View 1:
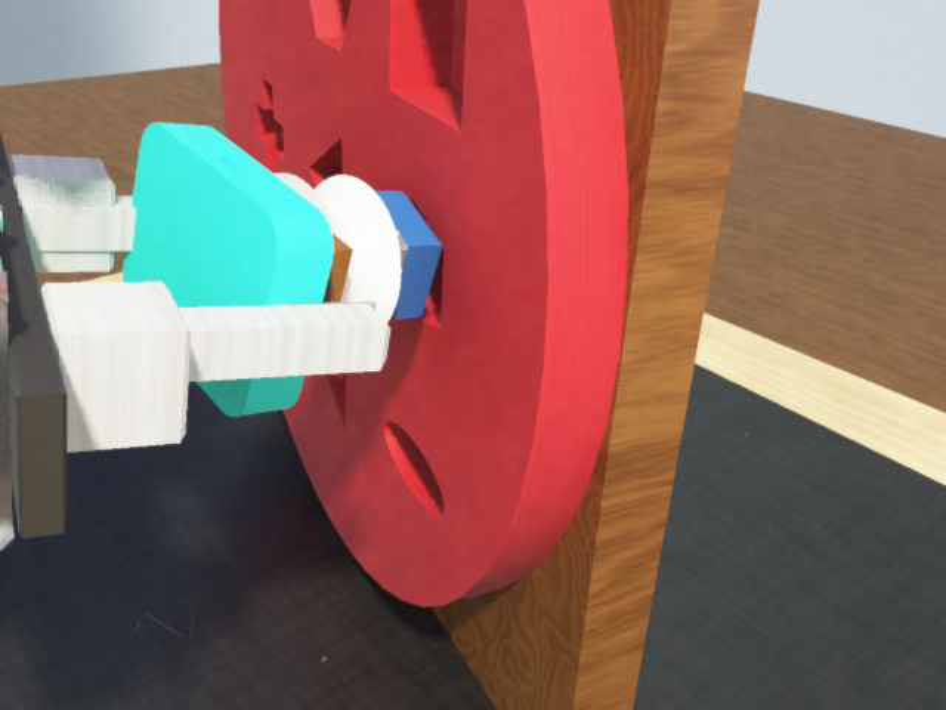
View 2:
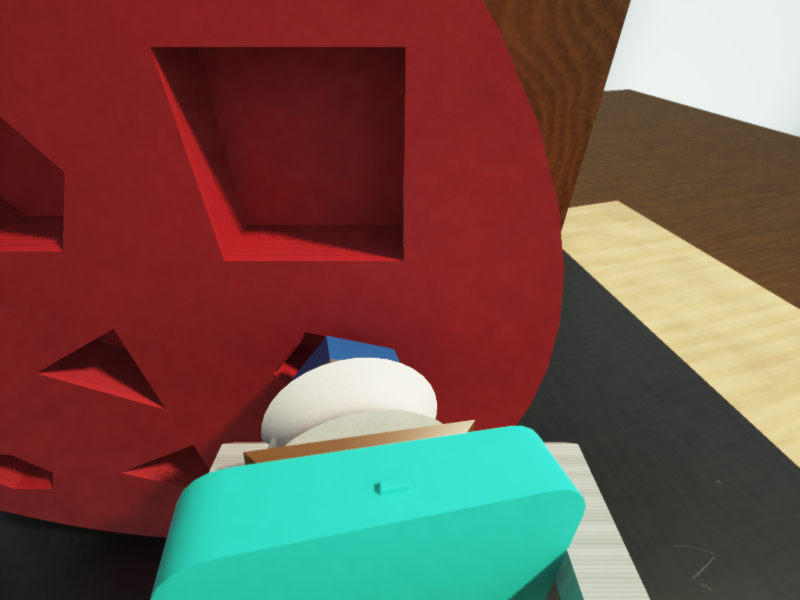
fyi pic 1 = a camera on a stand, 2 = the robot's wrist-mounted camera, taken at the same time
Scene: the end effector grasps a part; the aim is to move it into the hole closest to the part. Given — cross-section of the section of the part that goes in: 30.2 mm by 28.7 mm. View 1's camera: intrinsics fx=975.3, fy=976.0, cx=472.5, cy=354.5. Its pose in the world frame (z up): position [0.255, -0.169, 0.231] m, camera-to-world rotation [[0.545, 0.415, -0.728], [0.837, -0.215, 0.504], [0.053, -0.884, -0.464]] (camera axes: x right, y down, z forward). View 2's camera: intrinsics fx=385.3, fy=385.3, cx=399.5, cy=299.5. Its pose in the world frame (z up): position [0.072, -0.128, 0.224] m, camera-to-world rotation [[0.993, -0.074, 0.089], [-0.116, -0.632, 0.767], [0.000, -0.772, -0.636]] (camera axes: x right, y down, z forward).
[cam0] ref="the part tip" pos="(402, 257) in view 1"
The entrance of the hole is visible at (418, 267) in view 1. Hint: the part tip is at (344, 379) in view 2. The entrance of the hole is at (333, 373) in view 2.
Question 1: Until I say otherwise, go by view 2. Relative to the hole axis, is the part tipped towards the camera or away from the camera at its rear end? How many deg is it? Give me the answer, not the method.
14° towards
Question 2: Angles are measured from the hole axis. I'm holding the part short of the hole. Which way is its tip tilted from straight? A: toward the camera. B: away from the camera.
B
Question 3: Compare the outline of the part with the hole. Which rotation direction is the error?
Clockwise
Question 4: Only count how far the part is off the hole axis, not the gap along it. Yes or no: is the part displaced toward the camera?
Yes
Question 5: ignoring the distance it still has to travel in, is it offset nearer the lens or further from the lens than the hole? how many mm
nearer the lens, 6.0 mm
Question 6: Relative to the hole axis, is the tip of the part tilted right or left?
Left
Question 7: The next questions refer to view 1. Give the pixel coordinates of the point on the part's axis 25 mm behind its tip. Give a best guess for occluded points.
(315, 260)
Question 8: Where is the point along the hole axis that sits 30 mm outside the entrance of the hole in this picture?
(302, 283)
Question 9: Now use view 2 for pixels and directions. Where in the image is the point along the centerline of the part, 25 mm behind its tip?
(359, 452)
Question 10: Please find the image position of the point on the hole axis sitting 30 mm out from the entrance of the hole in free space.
(315, 474)
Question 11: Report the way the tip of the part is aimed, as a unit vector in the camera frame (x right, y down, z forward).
[-0.25, -0.45, 0.86]
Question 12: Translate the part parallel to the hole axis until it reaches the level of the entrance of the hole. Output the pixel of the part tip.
(347, 361)
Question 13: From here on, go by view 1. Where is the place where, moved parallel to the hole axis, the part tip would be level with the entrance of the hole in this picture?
(426, 254)
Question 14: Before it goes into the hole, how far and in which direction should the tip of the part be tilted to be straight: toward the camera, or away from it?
18° toward the camera
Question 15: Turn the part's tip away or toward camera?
toward
